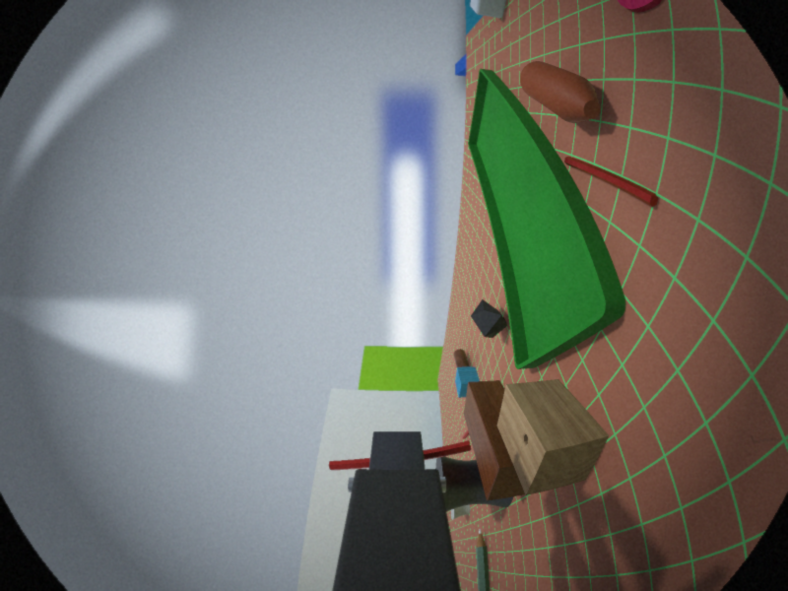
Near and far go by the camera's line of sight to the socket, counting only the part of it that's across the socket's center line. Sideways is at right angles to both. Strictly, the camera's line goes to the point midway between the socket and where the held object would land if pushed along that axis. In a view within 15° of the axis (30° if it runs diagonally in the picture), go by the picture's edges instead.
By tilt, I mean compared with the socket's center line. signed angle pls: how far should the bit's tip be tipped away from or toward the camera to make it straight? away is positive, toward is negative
+8°
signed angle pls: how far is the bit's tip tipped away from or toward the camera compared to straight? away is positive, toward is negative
-8°
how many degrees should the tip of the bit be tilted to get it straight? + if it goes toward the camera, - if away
-8°
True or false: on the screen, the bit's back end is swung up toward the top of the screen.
False
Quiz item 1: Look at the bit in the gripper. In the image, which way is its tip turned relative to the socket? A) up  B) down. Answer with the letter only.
A
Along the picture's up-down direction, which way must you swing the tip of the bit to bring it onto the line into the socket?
Downward
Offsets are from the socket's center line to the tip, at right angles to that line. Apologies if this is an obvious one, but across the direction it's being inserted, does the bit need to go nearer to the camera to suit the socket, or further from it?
nearer
